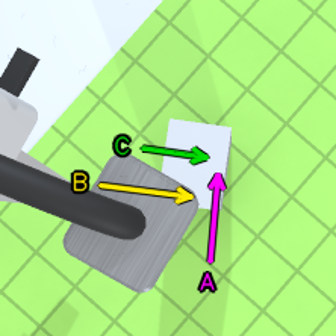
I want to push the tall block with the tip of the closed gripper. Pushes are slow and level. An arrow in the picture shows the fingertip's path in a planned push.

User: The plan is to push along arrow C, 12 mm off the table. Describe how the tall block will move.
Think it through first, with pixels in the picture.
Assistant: The push goes from [143, 148] to [205, 157].
In the picture, it goes mostly right.
The center of mass is at [197, 168]. Projected to the push's height, it's at [200, 171].
The push's line passes above the center of mass.
Pushing right, above the center of mass, turns it clockwise.
Answer: It slides, and turns clockwise by about 40° (seen from above).
